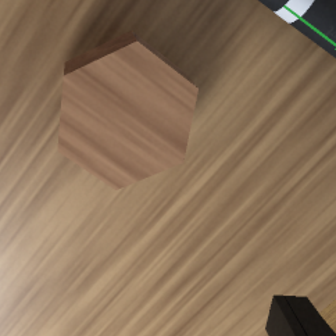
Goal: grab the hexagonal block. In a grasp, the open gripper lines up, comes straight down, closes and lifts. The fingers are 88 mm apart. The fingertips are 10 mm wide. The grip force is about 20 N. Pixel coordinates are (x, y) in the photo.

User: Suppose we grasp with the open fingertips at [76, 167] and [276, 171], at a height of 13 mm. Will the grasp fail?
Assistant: Yes.
